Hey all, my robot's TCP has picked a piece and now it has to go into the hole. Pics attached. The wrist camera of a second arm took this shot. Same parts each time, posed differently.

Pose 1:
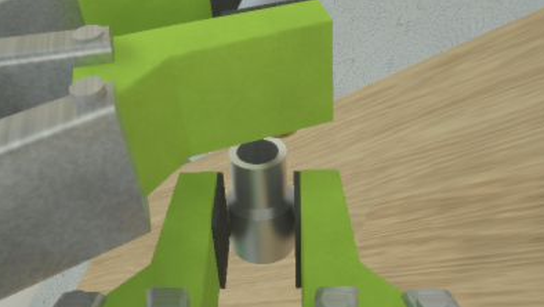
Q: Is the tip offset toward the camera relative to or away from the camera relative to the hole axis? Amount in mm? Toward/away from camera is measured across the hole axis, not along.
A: away, 1.2 mm

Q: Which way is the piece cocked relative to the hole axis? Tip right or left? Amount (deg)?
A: right, 2.2 deg

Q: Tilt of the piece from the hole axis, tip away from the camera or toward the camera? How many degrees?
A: away, 2.5 deg

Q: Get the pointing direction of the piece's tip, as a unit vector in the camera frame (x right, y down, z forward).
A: [0.09, 0.75, 0.65]

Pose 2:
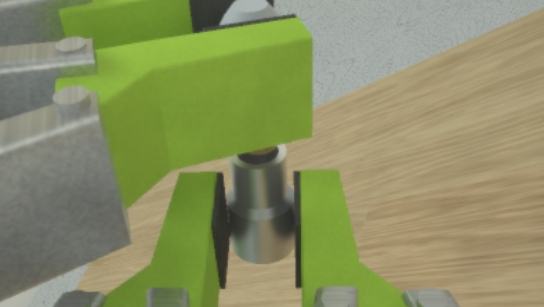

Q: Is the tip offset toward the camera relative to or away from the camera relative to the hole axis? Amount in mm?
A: away, 0.1 mm

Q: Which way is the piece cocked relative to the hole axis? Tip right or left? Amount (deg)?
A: 0.0 deg

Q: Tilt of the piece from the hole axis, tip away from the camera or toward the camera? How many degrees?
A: away, 0.1 deg

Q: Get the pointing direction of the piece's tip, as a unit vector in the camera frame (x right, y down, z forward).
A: [0.06, 0.78, 0.62]

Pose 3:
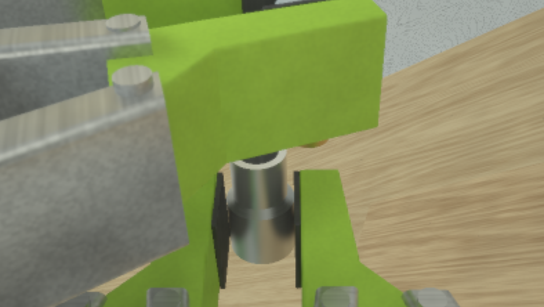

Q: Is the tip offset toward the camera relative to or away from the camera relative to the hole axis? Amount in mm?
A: toward, 6.1 mm

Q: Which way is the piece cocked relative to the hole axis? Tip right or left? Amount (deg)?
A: 0.0 deg

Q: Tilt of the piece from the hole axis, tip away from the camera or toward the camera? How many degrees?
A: 0.0 deg

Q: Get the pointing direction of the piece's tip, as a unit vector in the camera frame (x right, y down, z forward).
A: [0.06, 0.78, 0.62]

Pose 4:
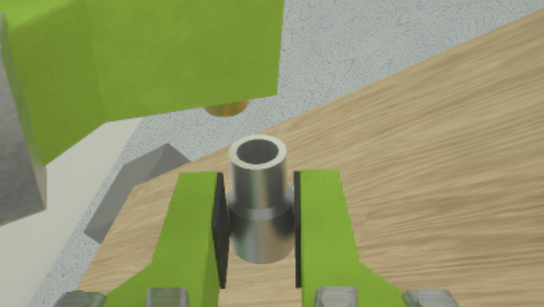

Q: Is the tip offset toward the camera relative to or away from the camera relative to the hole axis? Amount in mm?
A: toward, 9.4 mm

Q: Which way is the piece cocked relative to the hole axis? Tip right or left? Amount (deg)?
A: 0.0 deg

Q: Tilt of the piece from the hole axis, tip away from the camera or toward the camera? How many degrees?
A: 0.0 deg

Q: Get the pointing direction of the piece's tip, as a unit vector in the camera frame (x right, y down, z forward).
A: [0.06, 0.78, 0.62]

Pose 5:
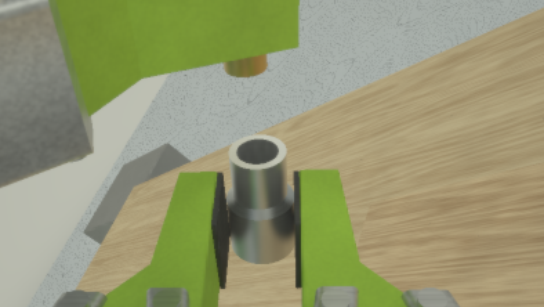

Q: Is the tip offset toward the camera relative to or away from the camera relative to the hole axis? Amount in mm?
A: toward, 0.6 mm

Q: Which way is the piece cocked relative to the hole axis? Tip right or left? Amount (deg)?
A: right, 0.7 deg

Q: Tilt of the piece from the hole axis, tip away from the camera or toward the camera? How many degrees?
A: toward, 4.1 deg

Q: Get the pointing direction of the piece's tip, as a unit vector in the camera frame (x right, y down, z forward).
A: [0.07, 0.82, 0.56]

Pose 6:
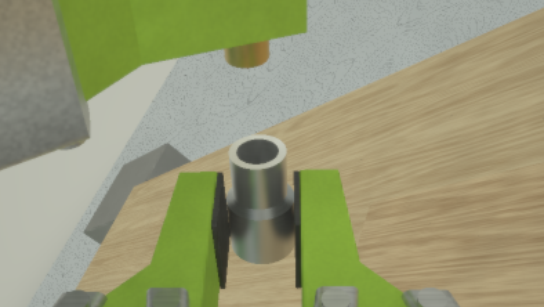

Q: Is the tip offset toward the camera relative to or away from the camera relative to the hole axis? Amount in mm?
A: toward, 2.0 mm

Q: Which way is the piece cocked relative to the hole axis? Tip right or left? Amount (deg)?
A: 0.0 deg

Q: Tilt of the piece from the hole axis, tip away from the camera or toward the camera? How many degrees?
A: 0.0 deg

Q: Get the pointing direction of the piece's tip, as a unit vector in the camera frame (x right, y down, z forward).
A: [0.06, 0.78, 0.62]

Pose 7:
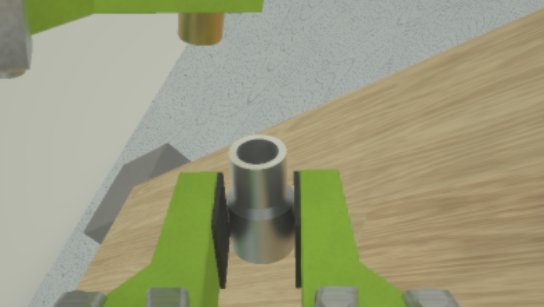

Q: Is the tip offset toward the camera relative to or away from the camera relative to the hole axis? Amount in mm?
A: away, 1.9 mm

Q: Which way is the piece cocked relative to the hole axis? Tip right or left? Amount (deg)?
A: left, 10.0 deg

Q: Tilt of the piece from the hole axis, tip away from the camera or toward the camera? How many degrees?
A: toward, 2.1 deg

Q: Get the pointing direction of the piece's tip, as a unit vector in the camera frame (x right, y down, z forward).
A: [-0.11, 0.81, 0.58]

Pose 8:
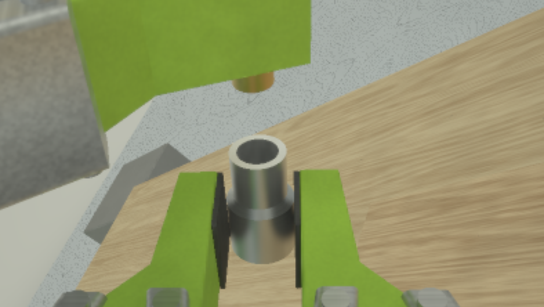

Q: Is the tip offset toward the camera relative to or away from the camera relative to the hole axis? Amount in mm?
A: 0.0 mm

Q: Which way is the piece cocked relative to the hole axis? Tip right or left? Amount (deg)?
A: 0.0 deg

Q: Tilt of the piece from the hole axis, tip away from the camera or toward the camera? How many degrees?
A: 0.0 deg

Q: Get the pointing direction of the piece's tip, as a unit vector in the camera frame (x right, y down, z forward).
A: [0.06, 0.78, 0.62]
